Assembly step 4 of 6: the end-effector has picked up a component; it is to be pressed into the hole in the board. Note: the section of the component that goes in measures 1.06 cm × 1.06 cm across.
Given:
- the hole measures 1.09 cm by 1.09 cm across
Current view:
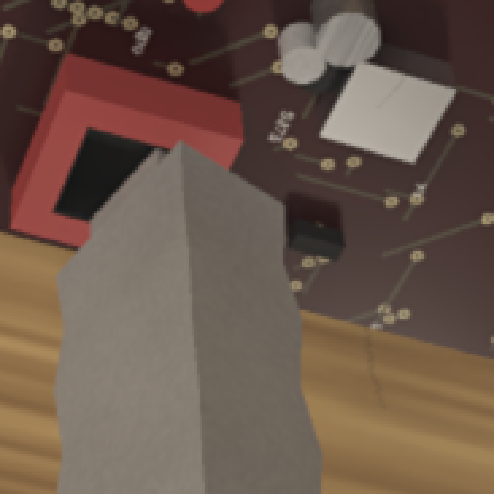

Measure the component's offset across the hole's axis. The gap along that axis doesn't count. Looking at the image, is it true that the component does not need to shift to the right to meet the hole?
Yes
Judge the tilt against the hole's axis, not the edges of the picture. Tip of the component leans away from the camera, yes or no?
Yes
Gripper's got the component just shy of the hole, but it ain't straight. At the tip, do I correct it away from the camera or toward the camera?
Toward
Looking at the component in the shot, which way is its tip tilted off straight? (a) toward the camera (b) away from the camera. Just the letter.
b
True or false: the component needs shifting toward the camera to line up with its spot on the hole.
False
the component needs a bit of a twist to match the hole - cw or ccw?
ccw
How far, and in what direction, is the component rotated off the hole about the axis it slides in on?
17 degrees clockwise
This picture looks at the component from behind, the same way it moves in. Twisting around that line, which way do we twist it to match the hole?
Counterclockwise.
